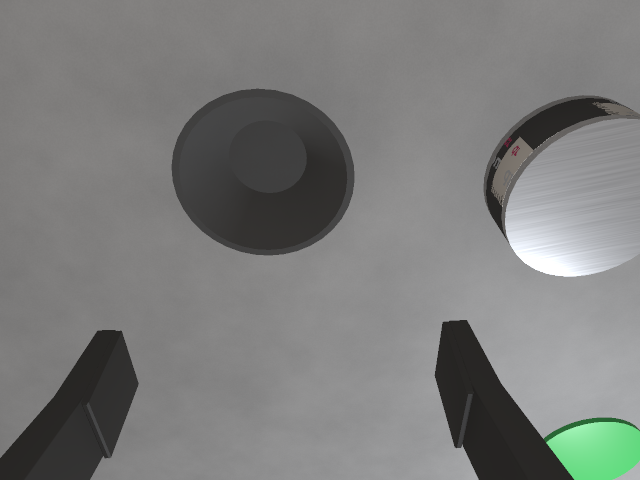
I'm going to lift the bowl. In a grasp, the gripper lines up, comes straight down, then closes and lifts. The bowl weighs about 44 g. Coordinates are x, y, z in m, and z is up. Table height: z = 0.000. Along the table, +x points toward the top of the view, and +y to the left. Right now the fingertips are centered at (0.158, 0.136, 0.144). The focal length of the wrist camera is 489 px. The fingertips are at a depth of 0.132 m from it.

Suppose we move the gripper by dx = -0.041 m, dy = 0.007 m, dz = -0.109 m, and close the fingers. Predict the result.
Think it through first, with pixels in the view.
Open fingertips: (200, 255) and (364, 250)
Their height above the table: 0.034 m
Way in: clear.
Between the pads: nothing. They close 0.004 m short of it.
Answer: The fingers miss it, and close on air.
